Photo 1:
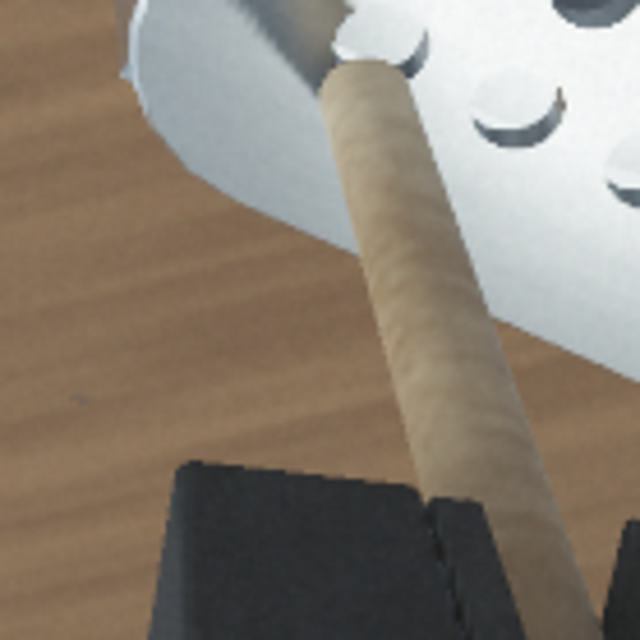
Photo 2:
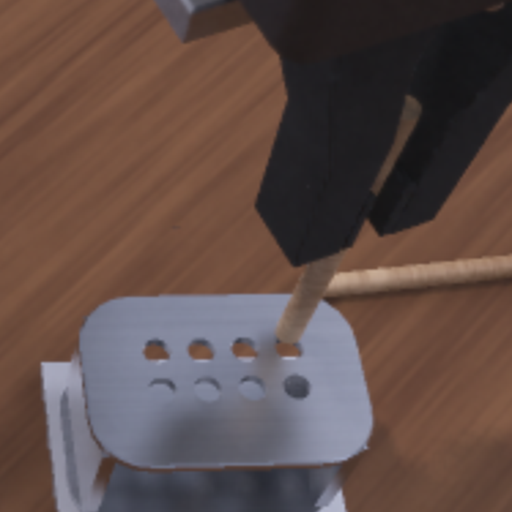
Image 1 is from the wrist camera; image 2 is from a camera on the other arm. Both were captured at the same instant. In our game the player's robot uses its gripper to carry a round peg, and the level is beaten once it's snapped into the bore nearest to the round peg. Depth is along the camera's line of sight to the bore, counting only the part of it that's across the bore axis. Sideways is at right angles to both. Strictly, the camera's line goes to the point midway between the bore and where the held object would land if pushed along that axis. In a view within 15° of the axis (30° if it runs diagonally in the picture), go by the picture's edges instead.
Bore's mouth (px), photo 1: (382, 46)
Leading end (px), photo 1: (365, 97)
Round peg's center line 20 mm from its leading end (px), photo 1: (437, 331)
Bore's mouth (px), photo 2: (289, 348)
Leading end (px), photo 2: (288, 332)
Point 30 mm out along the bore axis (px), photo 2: (336, 259)
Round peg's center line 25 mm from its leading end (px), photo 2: (326, 258)
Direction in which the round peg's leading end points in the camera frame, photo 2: [-0.05, 0.48, 0.88]
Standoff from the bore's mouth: 1.4 mm
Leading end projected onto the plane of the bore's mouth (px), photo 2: (286, 336)
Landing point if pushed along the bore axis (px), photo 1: (361, 84)
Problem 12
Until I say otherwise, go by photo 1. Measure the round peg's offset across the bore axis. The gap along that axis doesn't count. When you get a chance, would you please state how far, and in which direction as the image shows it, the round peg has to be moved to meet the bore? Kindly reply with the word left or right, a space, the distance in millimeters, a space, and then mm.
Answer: right 1.8 mm
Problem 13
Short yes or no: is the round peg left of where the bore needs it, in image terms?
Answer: Yes
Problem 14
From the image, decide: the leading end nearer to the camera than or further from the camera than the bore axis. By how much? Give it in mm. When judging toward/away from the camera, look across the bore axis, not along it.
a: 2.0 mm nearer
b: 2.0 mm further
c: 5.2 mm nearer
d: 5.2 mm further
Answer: b
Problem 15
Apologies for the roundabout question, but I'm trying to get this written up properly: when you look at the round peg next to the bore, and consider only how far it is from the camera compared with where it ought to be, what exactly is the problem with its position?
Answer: It's too far from the camera
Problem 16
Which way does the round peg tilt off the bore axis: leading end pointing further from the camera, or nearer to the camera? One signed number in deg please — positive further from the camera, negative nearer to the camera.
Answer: 0
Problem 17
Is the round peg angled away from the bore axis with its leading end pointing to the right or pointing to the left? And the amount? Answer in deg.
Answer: 0°
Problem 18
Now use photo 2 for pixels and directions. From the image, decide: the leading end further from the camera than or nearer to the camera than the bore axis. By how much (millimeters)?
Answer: 2.2 mm further
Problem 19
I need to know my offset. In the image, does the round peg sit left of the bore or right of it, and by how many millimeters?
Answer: Left of it, 1.5 mm
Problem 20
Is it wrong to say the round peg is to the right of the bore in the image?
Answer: Yes
